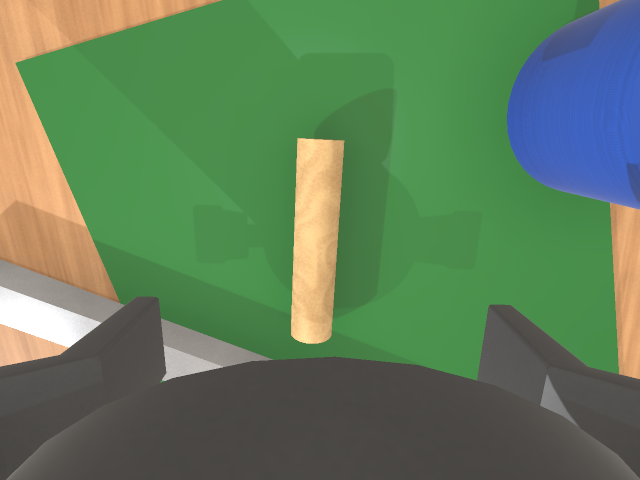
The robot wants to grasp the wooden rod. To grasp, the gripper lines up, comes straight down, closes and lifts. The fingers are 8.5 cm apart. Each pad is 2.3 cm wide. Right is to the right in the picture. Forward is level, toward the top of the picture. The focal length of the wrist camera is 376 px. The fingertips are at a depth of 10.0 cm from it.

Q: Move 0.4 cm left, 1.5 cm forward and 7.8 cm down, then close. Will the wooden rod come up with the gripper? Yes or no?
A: No

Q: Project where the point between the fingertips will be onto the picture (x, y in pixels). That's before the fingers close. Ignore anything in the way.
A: (314, 221)

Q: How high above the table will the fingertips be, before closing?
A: 2.4 cm

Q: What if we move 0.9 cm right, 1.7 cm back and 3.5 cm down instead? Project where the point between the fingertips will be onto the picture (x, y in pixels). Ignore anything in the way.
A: (346, 330)

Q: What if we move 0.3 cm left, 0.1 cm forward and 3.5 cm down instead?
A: (314, 285)
